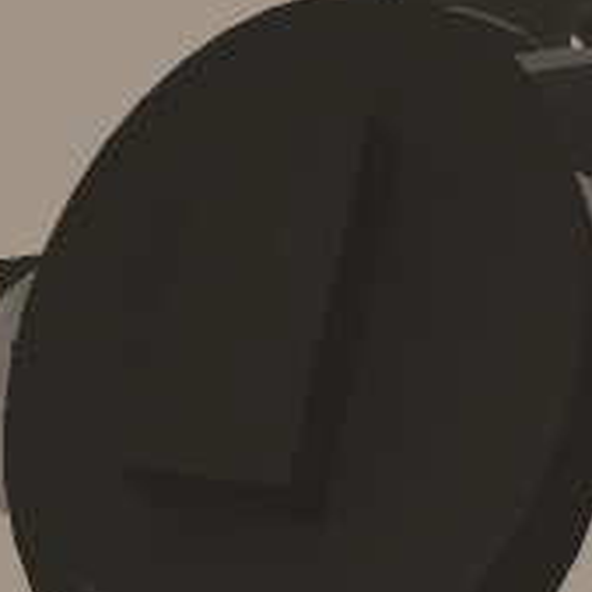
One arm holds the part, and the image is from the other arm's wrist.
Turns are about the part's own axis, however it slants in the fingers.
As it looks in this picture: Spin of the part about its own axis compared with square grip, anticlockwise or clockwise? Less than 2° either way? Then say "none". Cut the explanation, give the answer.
clockwise

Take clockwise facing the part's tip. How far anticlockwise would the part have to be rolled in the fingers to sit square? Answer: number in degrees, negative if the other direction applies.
+16

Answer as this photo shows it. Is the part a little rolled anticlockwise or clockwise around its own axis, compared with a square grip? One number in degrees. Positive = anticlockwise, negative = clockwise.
-16

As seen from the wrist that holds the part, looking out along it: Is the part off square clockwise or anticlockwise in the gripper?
anticlockwise
